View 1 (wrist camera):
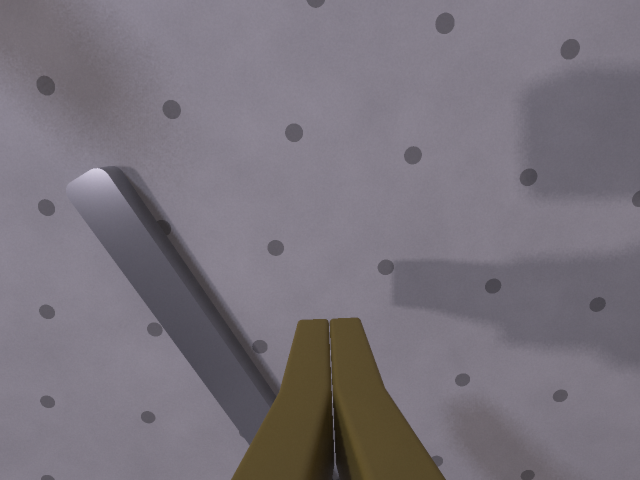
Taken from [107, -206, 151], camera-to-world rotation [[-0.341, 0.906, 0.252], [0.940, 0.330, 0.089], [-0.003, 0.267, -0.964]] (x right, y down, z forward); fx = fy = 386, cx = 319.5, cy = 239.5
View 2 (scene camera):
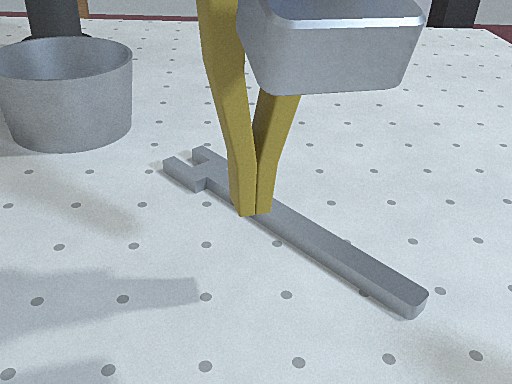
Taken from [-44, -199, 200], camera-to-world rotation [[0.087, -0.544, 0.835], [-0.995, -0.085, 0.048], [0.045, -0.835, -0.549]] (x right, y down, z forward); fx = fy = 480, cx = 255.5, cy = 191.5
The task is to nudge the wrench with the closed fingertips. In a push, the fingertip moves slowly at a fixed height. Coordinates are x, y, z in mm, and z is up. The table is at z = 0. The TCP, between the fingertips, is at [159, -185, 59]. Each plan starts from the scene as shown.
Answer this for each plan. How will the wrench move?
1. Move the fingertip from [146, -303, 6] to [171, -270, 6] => It slides along with almost no turn.
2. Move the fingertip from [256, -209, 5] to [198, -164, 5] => It slides, and turns counterclockwise by about 25° (seen from above).
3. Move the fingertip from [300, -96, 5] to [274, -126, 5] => It slides along with almost no turn.
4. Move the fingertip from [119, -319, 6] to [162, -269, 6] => It slides along with almost no turn.
